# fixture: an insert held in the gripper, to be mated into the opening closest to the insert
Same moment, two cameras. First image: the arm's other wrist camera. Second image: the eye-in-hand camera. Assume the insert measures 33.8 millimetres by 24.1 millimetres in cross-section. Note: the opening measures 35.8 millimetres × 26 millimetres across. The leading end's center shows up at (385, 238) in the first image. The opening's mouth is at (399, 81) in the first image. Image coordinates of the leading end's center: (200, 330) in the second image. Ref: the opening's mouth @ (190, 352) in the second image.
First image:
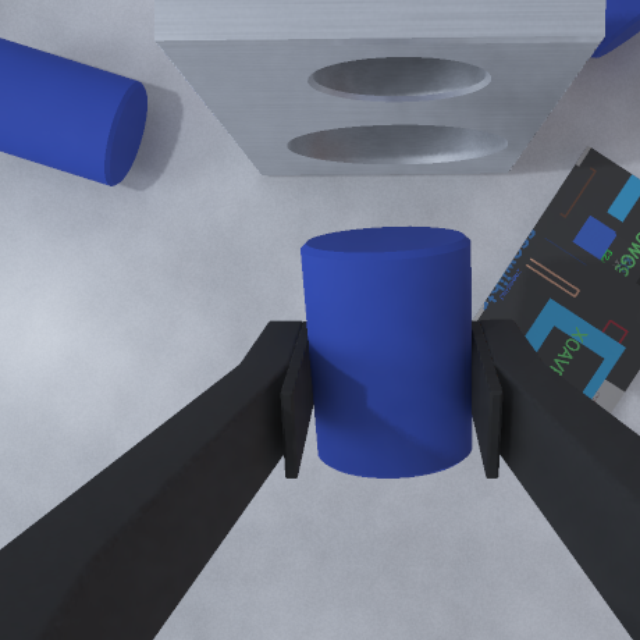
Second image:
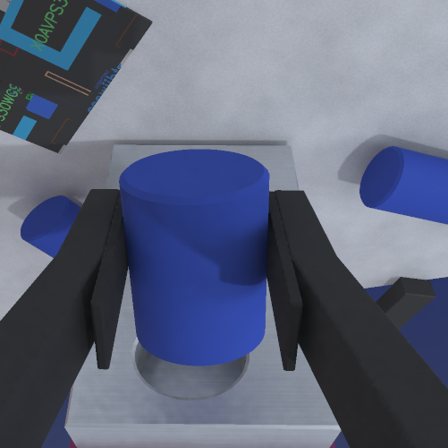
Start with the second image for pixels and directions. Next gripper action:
Tilt the insert's rear end 2 degrees right and 20 degrees to the near side, pivoting on its leading end. Shift the insert 0.29 cm left and 0.73 cm to the far side. Then guide it straight in.
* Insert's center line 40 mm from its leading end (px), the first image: (393, 421)
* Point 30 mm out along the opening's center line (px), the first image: (399, 227)
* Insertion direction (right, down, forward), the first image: [0.00, -1.00, -0.01]
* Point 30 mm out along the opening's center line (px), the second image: (189, 309)
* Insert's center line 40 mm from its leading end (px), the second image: (195, 200)
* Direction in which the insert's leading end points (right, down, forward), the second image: [0.04, 0.91, 0.41]
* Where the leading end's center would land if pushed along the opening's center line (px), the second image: (199, 376)
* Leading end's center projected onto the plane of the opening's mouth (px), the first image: (384, 69)
